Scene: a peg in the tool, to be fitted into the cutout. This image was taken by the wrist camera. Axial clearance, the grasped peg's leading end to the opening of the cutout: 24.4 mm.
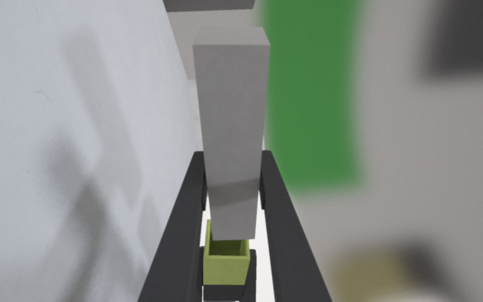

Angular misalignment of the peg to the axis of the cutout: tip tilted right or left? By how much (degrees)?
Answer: Right, 5°
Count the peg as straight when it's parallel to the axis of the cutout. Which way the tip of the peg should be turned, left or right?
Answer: It should be turned to the left.
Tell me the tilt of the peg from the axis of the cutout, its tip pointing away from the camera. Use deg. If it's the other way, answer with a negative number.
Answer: +1
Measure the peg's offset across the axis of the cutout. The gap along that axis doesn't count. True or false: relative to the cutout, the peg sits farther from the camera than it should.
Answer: False
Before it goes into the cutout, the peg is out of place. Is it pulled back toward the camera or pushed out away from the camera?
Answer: Pulled back
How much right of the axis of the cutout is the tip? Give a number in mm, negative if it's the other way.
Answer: +3.2
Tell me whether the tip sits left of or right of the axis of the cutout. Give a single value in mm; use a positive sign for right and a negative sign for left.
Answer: +3.2
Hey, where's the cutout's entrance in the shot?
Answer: (227, 237)
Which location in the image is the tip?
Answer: (233, 222)
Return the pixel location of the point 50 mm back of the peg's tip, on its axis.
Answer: (233, 164)
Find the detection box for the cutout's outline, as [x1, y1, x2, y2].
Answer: [207, 222, 245, 255]
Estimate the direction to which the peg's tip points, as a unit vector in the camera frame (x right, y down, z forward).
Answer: [-0.01, 0.79, 0.62]
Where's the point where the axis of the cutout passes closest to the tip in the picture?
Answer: (229, 216)
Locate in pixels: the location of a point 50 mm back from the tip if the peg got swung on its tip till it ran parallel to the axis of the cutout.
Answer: (241, 164)
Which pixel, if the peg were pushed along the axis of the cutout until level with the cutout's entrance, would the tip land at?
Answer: (231, 243)
